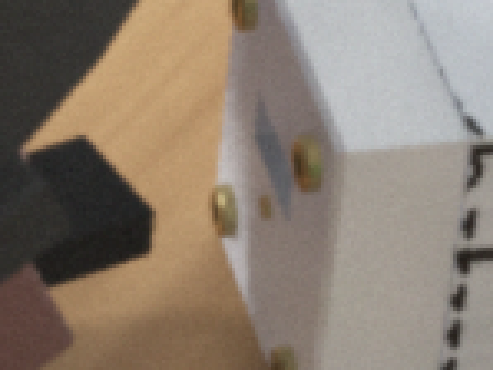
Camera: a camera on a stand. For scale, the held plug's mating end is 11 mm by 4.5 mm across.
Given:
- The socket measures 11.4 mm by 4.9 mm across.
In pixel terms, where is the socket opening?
[273, 156]
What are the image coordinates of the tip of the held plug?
[119, 193]
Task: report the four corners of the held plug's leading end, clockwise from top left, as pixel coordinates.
[86, 133], [157, 210], [153, 253], [82, 176]
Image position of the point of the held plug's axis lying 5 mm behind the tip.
[66, 210]
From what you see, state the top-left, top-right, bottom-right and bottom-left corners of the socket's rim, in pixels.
[258, 88], [293, 177], [288, 225], [253, 136]
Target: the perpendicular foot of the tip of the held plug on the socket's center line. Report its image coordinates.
[130, 170]
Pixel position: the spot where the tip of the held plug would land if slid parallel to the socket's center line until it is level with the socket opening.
[260, 179]
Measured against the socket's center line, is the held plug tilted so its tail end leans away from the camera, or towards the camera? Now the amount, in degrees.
15° towards
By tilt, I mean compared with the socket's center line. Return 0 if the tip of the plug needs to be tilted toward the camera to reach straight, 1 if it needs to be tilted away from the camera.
0
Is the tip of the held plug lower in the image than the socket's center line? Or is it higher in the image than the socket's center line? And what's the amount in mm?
1.8 mm lower
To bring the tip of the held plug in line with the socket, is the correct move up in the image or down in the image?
Up
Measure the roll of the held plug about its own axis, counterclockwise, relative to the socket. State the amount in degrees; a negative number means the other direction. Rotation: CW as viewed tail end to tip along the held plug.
0
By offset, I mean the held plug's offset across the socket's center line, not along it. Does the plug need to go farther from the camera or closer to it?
Closer to the camera, by 4.9 mm.
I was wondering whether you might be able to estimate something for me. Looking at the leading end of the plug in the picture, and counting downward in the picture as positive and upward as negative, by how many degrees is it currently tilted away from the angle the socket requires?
-11°
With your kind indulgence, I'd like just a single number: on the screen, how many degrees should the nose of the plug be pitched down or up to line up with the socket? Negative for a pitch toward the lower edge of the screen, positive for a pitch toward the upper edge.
-11°
